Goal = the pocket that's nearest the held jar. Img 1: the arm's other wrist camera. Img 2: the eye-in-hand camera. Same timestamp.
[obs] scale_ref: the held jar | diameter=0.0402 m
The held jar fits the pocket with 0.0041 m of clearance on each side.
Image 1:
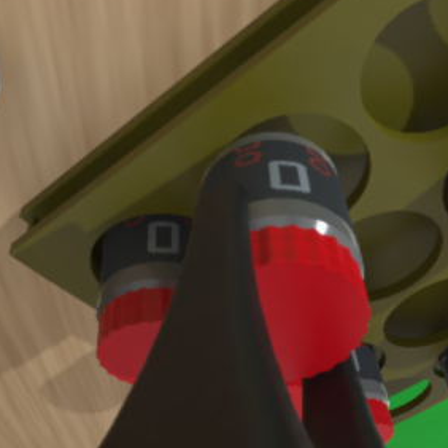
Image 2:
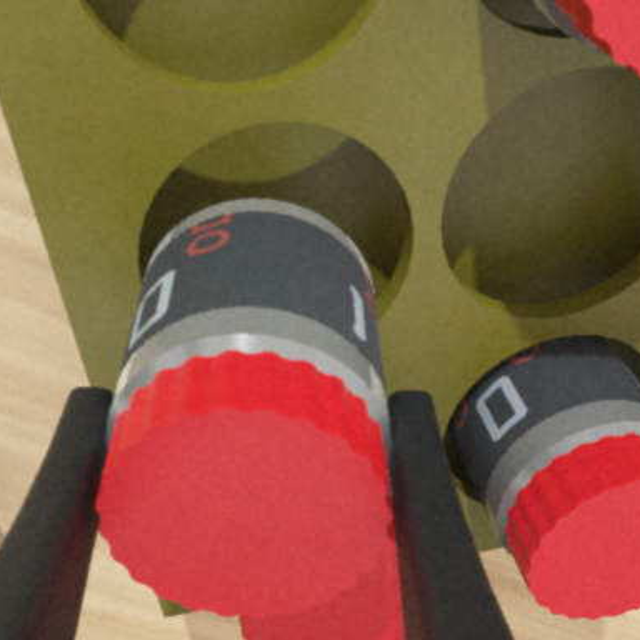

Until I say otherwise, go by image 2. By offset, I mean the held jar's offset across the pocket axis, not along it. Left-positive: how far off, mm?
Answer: 5.3 mm

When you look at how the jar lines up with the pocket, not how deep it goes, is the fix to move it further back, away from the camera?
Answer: No

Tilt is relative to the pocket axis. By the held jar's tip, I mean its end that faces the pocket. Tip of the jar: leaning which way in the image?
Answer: Right

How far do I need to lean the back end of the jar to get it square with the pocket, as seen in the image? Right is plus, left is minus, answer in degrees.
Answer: 9.7°

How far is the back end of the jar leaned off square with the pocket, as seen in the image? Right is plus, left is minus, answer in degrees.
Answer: -9.7°

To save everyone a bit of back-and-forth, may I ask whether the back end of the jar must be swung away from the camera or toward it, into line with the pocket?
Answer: Away

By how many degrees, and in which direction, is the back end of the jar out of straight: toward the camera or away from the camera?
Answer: 2.6°, toward the camera
